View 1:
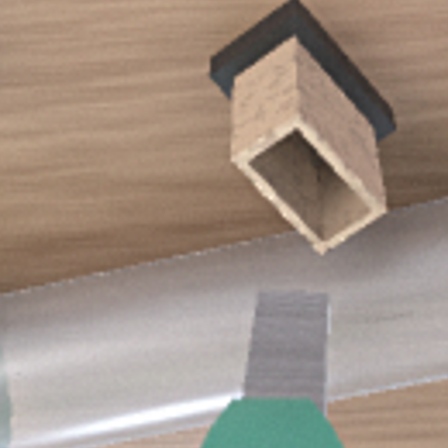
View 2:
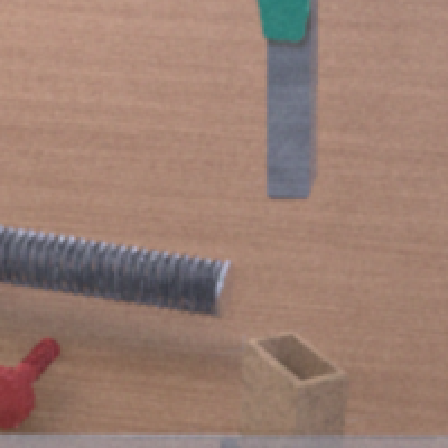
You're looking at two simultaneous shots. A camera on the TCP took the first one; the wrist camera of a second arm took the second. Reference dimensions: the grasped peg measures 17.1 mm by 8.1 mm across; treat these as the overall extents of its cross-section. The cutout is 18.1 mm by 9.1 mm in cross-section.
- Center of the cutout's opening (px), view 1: (310,187)
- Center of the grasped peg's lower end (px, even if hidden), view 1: (293,351)
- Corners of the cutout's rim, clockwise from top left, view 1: (246,162), (296,127), (372,211), (323,243)
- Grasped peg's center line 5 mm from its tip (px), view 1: (291,375)
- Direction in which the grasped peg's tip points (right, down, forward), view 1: [0.09, -0.38, 0.92]
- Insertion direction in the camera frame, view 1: [0.01, -0.48, 0.88]
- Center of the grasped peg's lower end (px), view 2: (292,189)
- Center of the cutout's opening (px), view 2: (295,356)
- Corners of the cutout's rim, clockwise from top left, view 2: (254,341), (291,333), (338,371), (300,380)
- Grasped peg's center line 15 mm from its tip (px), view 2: (292,113)
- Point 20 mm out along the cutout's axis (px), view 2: (303,268)
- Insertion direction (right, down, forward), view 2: [-0.02, 0.91, 0.42]
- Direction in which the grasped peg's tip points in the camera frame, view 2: [0.03, 0.95, 0.30]
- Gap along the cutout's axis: 3.67 cm
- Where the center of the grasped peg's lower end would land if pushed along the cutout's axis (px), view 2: (279,354)
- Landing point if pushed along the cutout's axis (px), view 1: (286,187)

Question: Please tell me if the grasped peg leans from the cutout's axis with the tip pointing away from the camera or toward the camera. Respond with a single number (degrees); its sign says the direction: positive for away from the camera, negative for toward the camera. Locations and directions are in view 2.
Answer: -7

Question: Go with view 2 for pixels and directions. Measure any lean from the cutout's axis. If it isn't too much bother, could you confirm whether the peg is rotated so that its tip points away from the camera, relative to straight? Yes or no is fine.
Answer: No

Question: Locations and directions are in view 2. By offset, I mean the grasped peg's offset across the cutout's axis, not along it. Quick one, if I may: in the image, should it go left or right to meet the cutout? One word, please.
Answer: right

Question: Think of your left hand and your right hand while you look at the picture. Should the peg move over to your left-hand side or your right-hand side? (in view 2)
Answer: It should move over to the right-hand side.

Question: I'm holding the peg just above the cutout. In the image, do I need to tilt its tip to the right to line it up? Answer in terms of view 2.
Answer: No

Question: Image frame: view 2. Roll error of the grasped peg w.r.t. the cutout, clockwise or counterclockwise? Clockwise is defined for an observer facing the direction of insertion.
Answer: Clockwise

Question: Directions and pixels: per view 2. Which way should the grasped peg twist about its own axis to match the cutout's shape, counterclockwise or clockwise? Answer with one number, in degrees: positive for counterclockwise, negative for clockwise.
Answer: +38

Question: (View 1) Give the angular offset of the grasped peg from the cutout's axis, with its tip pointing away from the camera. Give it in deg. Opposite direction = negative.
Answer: +7

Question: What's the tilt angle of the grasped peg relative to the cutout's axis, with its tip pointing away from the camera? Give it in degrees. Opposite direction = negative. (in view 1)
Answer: +7
